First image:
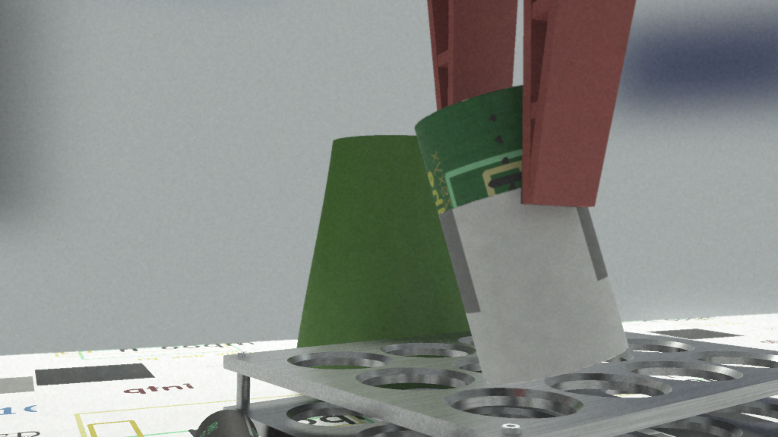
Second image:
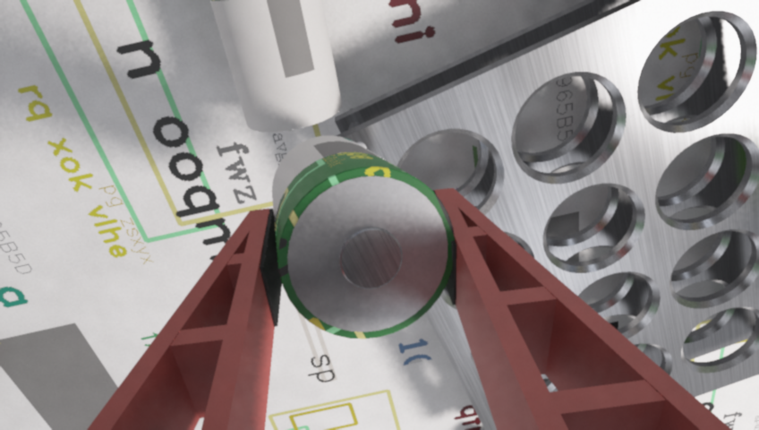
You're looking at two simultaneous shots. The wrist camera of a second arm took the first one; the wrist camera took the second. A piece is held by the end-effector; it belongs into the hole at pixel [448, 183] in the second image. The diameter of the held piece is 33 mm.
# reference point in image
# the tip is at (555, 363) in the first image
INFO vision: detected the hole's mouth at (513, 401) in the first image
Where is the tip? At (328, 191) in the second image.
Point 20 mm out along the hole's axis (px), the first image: (513, 329)
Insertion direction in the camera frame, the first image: [-0.01, 1.00, -0.01]
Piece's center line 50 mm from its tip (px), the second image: (359, 240)
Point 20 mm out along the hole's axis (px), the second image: (462, 211)
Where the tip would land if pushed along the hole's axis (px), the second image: (328, 168)
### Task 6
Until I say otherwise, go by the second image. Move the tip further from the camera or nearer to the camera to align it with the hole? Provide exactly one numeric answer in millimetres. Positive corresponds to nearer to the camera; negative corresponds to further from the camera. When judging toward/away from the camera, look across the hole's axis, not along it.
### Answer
-17
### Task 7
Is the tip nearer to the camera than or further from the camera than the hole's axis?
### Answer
Nearer
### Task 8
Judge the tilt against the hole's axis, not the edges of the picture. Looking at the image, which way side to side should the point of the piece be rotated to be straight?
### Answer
Right
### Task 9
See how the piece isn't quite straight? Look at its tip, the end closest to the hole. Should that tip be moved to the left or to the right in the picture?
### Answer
Right
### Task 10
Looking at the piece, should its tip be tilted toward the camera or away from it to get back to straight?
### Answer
toward
